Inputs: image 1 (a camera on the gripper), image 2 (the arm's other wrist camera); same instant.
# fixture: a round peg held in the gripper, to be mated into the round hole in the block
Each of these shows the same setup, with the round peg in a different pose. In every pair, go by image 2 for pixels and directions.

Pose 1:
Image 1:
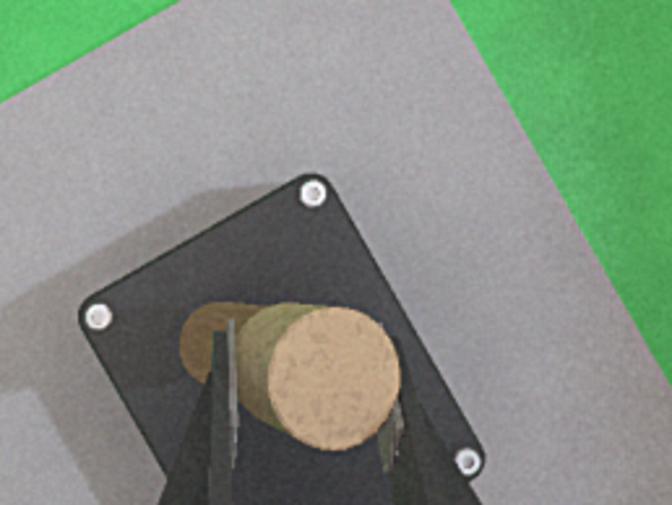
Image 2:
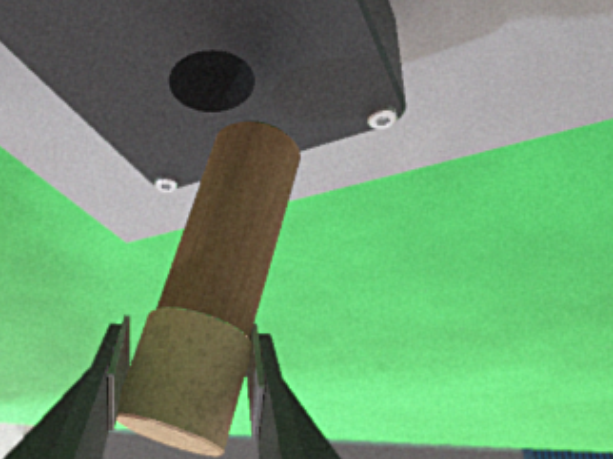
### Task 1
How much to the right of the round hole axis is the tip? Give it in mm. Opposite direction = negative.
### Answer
11
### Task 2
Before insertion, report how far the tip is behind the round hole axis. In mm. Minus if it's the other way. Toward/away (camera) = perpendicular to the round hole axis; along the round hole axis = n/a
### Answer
5
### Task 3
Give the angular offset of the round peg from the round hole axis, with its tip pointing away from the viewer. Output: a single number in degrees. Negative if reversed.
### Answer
-2
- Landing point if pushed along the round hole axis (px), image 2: (260, 97)
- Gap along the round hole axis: 13 mm

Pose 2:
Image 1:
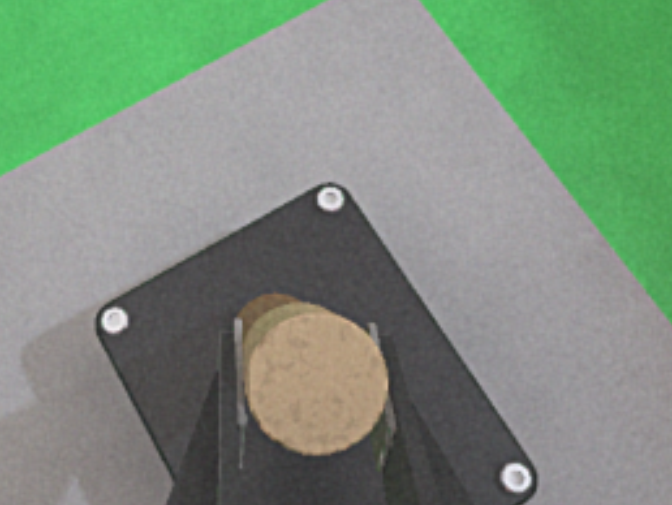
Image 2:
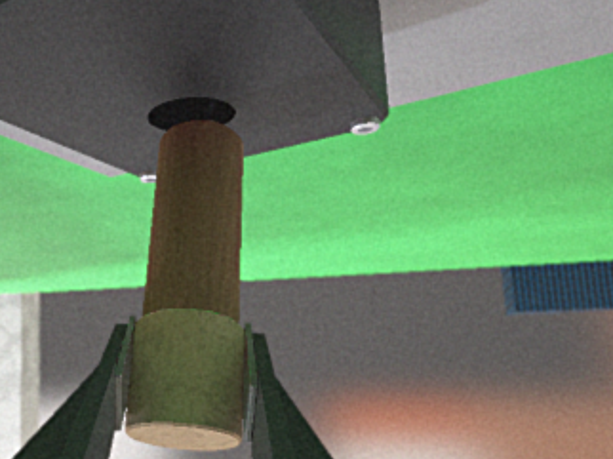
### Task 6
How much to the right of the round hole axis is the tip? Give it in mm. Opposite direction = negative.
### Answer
2
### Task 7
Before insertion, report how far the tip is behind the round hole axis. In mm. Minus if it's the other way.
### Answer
5
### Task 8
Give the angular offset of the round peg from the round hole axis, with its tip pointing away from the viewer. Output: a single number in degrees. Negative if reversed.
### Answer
18
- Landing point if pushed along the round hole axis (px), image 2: (200, 124)
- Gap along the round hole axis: 4 mm

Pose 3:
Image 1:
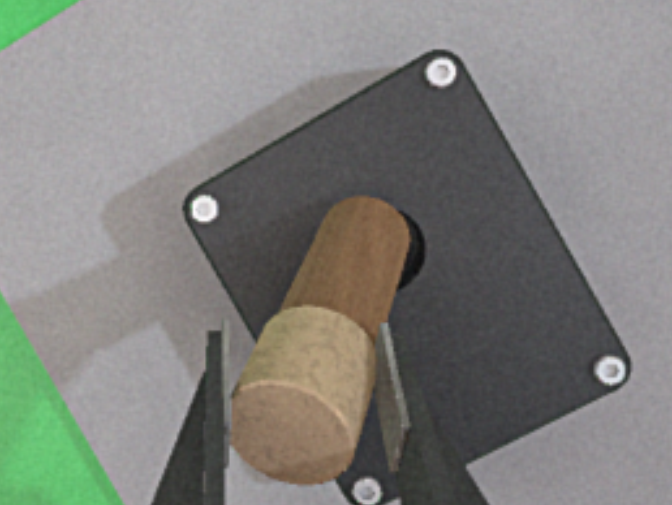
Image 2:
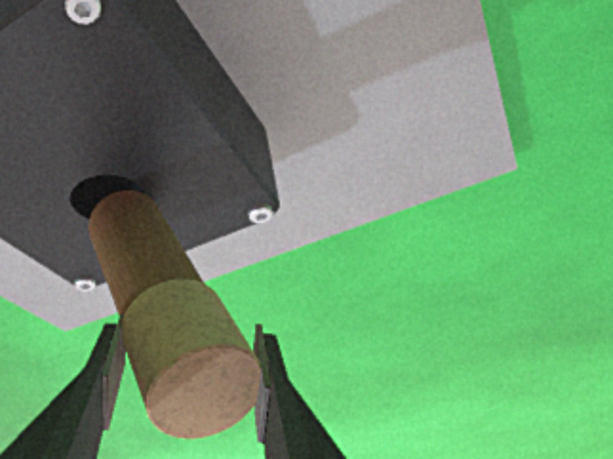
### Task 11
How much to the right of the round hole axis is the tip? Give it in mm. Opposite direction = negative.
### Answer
4
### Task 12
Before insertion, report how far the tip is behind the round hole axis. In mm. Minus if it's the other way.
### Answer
4
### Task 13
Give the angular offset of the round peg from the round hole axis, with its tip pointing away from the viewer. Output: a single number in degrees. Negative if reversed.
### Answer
26
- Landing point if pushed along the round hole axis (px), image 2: (123, 210)
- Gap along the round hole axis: 4 mm

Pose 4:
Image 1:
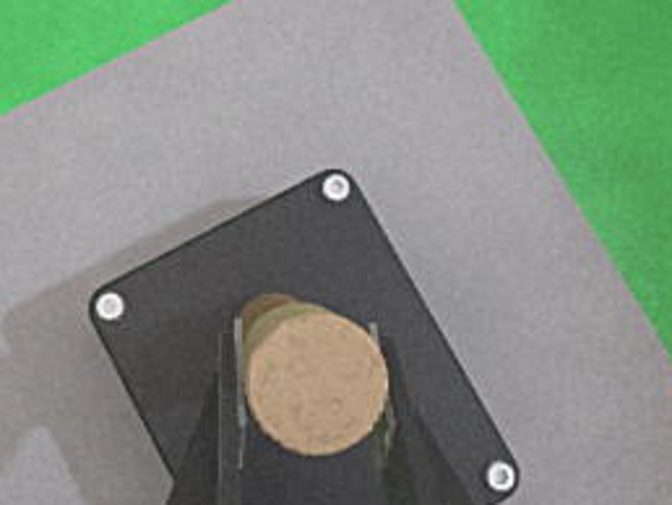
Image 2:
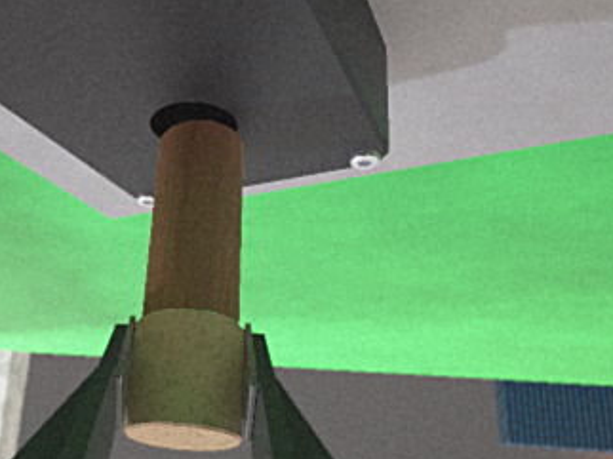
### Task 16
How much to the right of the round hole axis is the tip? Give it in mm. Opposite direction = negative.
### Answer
2
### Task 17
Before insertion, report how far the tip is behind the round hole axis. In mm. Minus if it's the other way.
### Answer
4
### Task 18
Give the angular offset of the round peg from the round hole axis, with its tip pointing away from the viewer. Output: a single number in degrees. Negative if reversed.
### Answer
9
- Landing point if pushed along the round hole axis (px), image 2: (202, 136)
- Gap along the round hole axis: 1 mm
